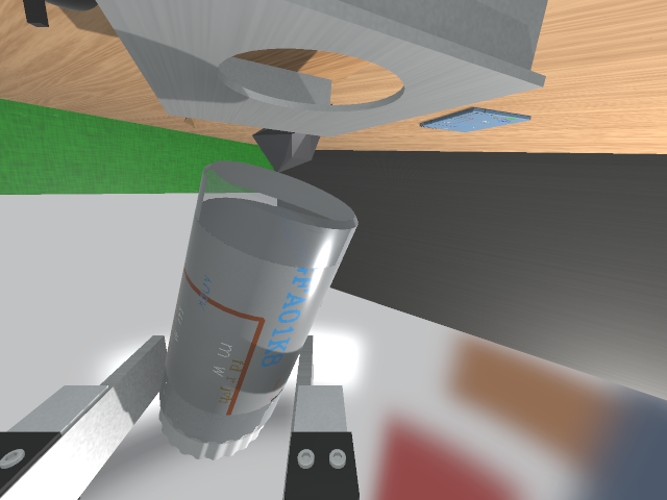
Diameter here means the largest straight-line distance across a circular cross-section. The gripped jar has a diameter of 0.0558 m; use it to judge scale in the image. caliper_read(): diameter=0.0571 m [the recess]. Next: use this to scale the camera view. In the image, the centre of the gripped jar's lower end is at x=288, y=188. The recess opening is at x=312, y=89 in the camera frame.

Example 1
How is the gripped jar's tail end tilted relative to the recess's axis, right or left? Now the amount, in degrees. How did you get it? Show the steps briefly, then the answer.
Leading end at x=288, y=188
50 mm back along its center line: x=251, y=299
If it were straight, that would be at x=283, y=314
The difference has a component of 33.4 px left
At about 2.43 px/mm, that's 33.4 / 2.43 = 13.7 mm
Its tail end leans asin(13.7 / 50) = 16° that way, so its leading end points right
Answer: 16 degrees left
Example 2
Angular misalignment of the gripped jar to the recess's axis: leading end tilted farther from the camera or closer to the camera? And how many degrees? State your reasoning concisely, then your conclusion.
If it were straight, the gripped jar would be seen about 93° from end-on
It's seen about 102° from end-on
Its tail end leans 102 - 93 = 9° farther from the camera, so its leading end points closer to the camera
Answer: 9 degrees closer
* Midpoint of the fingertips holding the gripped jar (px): x=235, y=355
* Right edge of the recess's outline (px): x=398, y=98
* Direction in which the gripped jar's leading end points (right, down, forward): [0.35, -0.86, -0.37]
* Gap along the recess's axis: 31.4 mm
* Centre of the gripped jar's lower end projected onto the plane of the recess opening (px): x=292, y=89
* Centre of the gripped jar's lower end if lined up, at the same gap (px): x=306, y=190
